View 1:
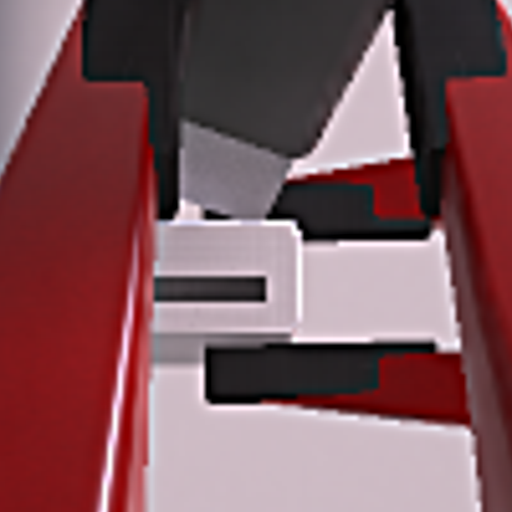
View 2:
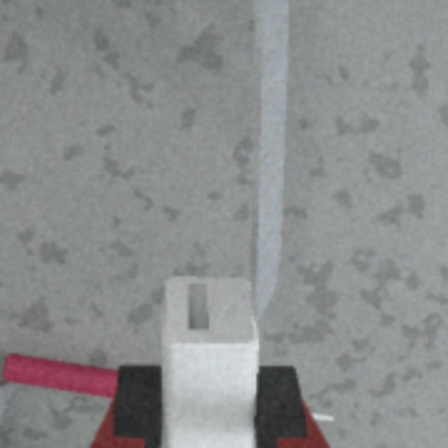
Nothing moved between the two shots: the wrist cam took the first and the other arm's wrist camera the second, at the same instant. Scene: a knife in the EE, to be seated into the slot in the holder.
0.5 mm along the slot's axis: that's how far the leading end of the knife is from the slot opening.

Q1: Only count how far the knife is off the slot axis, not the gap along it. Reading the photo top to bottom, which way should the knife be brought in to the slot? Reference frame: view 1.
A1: Toward the bottom
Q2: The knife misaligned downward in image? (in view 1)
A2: No
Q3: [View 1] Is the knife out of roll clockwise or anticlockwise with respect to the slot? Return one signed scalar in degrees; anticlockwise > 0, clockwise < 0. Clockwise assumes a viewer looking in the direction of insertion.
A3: -20
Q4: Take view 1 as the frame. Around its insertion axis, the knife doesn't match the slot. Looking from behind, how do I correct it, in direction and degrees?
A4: Counter-clockwise by 20°
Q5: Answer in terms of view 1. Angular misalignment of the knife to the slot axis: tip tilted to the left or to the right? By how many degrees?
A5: Left, 3°
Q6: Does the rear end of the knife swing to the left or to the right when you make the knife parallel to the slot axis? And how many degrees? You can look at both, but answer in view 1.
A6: Left, 3°
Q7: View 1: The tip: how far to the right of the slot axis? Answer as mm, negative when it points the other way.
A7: 1.1
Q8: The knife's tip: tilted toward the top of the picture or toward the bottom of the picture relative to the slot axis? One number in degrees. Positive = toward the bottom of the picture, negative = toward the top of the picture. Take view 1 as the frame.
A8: -1
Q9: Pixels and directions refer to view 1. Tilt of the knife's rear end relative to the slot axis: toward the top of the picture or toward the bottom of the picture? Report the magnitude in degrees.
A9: Down, 1°
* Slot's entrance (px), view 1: (203, 289)
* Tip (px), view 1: (211, 208)
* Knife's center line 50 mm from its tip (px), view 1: (233, 142)
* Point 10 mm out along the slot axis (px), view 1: (204, 278)
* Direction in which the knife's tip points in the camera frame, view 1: [-0.11, 0.29, 0.95]
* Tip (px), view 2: (264, 307)
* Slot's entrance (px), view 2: (198, 305)
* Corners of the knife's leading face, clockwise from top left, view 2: (270, 292), (274, 293), (257, 322), (254, 321)
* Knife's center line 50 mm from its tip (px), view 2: (271, 72)
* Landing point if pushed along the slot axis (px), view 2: (264, 309)
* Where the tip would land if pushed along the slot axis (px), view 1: (211, 209)
